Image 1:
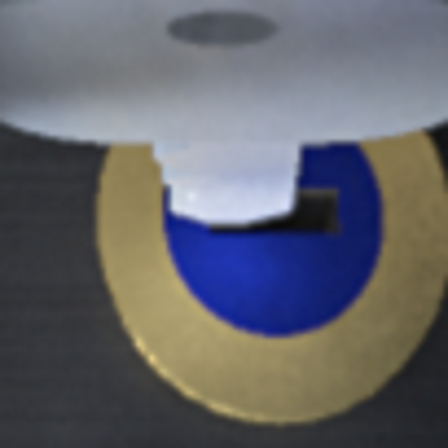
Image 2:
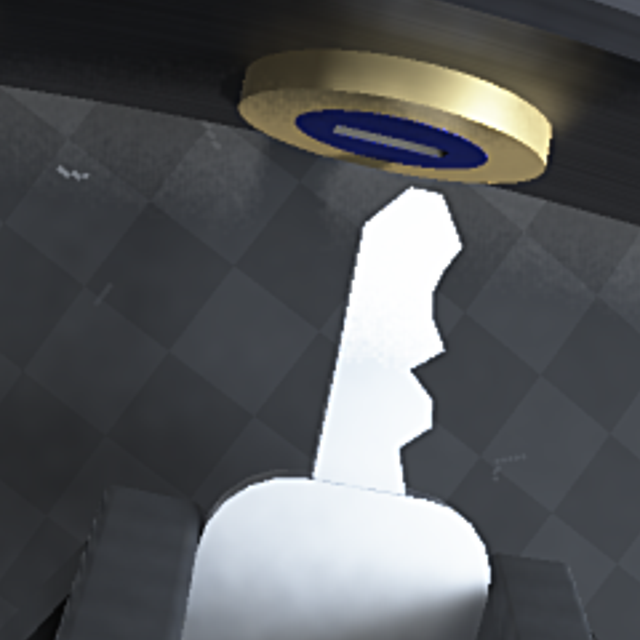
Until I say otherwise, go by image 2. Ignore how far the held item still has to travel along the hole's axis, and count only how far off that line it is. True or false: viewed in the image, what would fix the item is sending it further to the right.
False
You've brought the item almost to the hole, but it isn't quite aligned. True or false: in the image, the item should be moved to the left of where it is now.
True
